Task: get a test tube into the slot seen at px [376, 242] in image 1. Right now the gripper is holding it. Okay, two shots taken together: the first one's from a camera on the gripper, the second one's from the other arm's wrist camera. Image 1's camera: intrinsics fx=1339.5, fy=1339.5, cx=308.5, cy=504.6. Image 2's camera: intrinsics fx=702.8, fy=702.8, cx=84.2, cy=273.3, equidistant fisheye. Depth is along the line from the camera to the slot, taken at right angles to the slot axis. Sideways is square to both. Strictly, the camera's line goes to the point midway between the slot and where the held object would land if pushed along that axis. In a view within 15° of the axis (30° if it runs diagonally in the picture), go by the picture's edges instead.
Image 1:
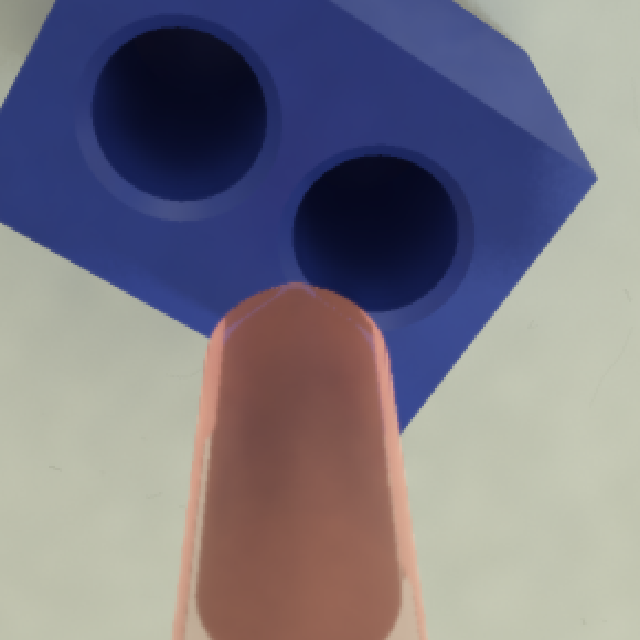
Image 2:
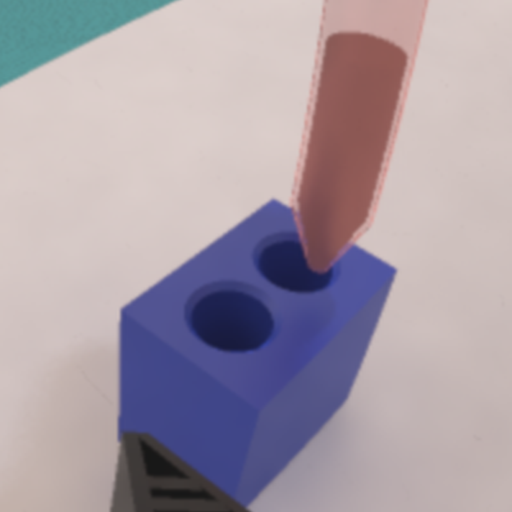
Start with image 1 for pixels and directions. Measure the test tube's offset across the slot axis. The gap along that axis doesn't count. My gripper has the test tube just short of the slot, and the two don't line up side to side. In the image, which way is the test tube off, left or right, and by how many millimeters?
Left, 11.2 mm
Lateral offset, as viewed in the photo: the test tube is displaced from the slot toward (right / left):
Left
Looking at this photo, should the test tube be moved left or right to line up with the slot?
It should be moved right.
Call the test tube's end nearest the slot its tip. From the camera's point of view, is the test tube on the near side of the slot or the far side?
The far side.
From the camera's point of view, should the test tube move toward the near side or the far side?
Toward the near side.
